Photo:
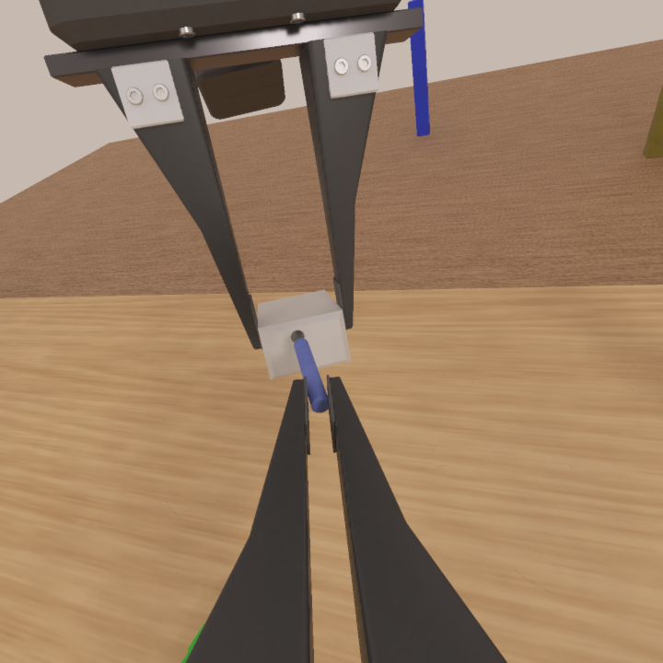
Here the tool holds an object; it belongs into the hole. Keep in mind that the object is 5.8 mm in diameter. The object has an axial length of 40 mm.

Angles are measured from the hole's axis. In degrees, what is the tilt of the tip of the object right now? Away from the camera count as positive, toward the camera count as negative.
-10°

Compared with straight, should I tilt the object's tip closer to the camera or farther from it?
Farther from the camera.

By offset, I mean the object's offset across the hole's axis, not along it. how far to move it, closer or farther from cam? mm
farther, 2 mm
